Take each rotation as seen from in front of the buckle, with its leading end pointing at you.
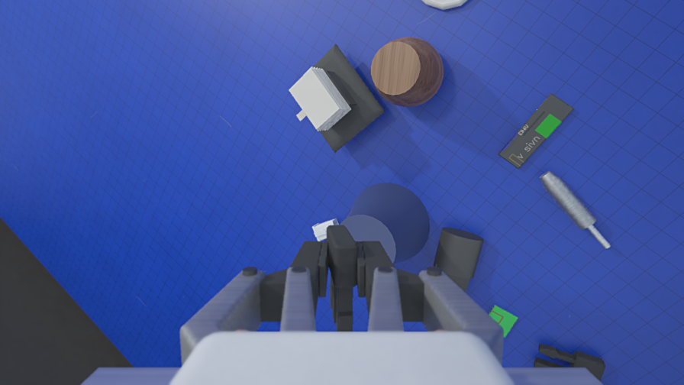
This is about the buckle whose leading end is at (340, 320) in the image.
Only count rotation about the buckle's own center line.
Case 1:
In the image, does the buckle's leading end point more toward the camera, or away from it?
away
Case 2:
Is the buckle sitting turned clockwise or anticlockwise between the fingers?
clockwise
